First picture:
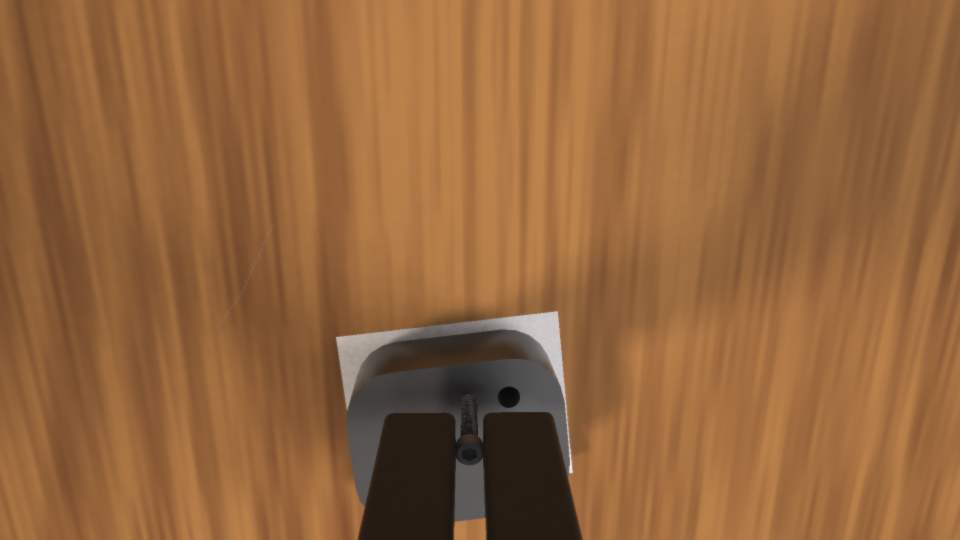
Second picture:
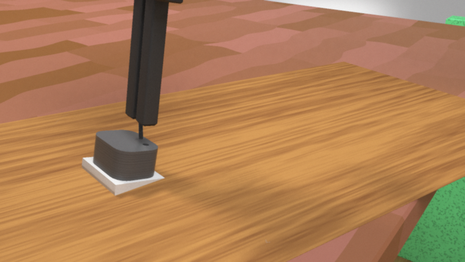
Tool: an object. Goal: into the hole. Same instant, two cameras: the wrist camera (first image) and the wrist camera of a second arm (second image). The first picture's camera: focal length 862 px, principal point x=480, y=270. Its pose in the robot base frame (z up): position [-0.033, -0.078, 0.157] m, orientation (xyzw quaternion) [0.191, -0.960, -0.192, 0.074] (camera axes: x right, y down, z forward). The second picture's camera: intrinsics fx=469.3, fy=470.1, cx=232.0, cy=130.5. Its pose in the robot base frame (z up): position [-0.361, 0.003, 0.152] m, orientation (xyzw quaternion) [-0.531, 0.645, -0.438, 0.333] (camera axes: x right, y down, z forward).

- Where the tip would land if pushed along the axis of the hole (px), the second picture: x=140, y=140
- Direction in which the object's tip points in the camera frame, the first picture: [-0.01, -0.34, 0.94]
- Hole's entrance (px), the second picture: x=145, y=144

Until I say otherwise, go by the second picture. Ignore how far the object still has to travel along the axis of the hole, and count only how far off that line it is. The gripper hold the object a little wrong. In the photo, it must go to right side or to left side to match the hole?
Right side
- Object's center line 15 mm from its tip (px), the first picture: x=469, y=445
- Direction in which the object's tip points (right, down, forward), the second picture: [-0.05, 0.95, 0.32]

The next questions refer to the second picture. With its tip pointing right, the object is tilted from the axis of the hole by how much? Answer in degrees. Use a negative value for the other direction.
8
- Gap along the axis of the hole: 1 mm
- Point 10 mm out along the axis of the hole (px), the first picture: x=513, y=417
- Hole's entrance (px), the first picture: x=508, y=397

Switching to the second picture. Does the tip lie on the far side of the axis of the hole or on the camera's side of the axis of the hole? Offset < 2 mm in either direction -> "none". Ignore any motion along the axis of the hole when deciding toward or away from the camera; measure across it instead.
Far side

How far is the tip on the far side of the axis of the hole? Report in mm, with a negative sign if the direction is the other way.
6
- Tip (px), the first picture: x=469, y=401
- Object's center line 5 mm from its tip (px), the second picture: x=140, y=131
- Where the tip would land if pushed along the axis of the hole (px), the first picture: x=468, y=398
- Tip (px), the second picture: x=140, y=138
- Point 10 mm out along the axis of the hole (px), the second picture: x=147, y=130

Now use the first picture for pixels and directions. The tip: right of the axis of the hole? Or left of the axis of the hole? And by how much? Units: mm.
Left, 7 mm

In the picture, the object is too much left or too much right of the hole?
Too much left
